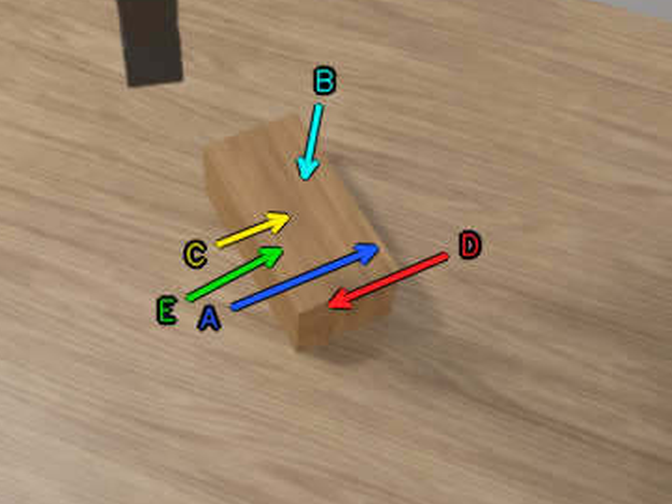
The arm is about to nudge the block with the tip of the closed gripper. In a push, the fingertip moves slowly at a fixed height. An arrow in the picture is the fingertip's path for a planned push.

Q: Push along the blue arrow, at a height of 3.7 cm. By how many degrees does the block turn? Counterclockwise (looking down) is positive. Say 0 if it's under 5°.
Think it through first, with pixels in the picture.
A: The push goes from [233, 307] to [374, 248].
In the picture, it goes mostly right.
The center of mass is at [296, 229]. Projected to the push's height, it's at [297, 212].
The push's line passes below the center of mass.
Pushing right, below the center of mass, turns it counterclockwise.
Answer: 47
